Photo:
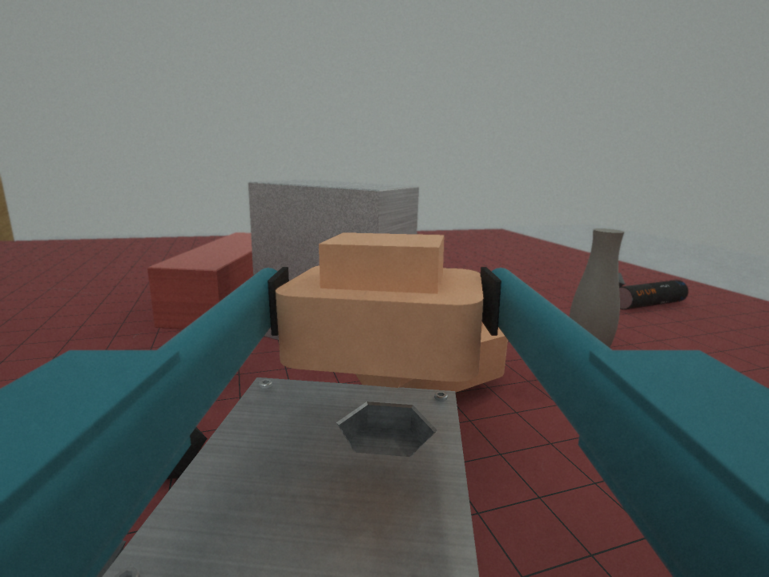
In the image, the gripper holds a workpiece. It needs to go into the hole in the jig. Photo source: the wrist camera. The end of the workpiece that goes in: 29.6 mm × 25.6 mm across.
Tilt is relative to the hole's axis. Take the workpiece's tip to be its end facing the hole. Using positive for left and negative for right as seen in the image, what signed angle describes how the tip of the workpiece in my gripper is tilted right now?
-2°
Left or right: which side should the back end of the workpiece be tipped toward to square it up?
Right
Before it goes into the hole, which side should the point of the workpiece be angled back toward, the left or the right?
It should be angled back toward the left.
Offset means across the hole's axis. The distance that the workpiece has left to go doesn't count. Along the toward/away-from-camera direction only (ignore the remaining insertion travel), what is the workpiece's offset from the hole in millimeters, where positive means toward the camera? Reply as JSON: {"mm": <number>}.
{"mm": -7}
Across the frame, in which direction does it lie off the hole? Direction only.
left
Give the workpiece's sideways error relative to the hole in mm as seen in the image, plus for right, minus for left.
-1 mm
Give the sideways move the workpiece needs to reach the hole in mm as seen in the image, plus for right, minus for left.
+1 mm
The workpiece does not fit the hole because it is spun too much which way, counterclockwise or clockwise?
clockwise
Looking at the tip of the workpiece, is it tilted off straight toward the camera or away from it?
Toward
